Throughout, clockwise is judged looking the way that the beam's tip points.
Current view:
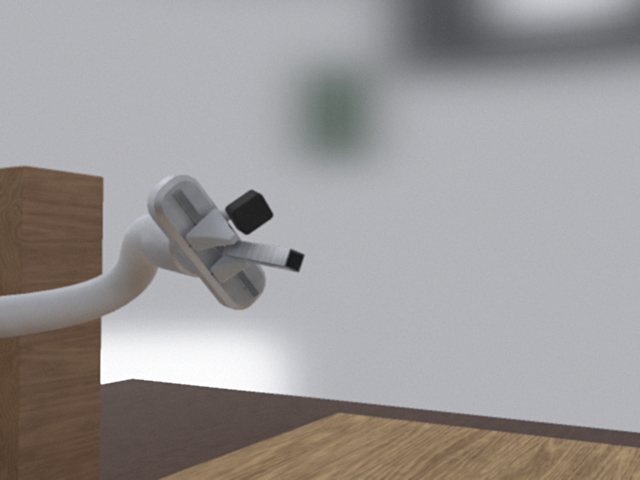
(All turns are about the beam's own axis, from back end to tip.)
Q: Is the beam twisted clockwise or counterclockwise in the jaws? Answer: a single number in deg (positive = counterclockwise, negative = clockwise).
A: -29
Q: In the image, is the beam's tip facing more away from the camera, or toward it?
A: Toward
